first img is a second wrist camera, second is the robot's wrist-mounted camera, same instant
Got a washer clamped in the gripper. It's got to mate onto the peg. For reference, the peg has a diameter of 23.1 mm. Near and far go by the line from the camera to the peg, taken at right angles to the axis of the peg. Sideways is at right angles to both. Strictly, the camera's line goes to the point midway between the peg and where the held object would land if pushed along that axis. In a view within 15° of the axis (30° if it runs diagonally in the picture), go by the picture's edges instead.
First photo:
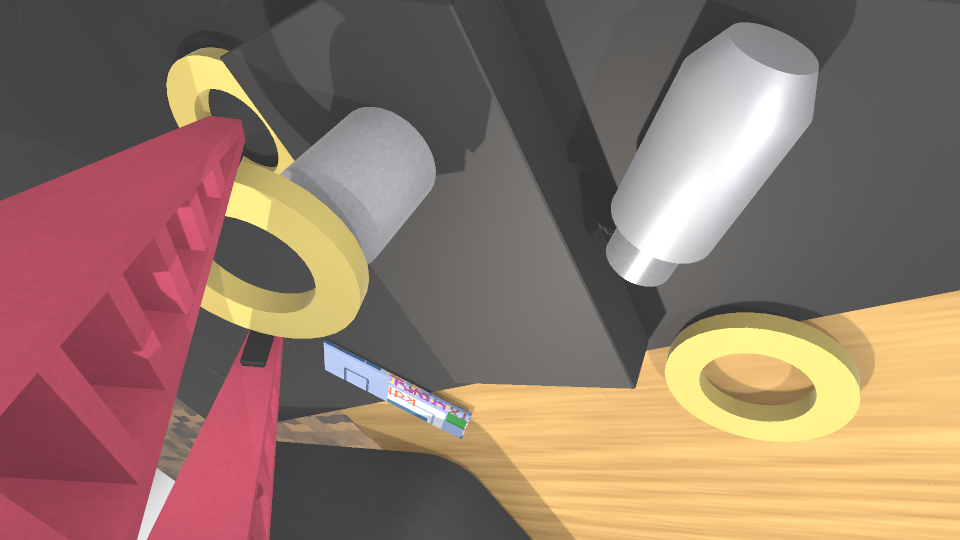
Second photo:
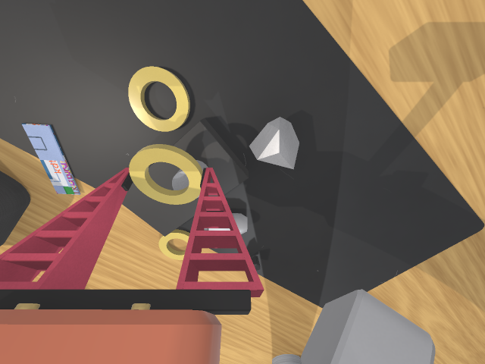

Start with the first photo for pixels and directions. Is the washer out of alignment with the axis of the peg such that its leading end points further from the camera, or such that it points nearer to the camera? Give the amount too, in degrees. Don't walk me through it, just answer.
Further, 6.7 degrees

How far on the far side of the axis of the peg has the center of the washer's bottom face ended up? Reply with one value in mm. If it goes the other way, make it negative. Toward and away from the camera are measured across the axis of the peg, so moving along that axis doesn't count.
13.2

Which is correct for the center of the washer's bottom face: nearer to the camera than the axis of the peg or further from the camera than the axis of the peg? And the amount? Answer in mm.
Further, 13.2 mm

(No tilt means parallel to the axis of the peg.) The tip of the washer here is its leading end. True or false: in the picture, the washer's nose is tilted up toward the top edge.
True
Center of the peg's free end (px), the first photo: (326, 220)
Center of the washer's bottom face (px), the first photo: (259, 248)
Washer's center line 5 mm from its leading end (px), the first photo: (247, 267)
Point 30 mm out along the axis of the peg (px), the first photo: (214, 336)
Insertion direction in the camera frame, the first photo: [0.39, -0.66, 0.64]
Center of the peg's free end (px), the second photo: (188, 185)
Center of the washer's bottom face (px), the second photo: (170, 175)
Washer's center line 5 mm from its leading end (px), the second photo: (167, 179)
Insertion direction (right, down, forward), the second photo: [0.00, -0.45, 0.89]
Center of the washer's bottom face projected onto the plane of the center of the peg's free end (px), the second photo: (173, 171)
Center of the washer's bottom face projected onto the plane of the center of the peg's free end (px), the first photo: (280, 228)

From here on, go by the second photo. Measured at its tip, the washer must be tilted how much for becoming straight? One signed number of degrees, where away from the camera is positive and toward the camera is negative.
+9.6°

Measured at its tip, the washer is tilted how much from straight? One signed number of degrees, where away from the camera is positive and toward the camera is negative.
-9.6°
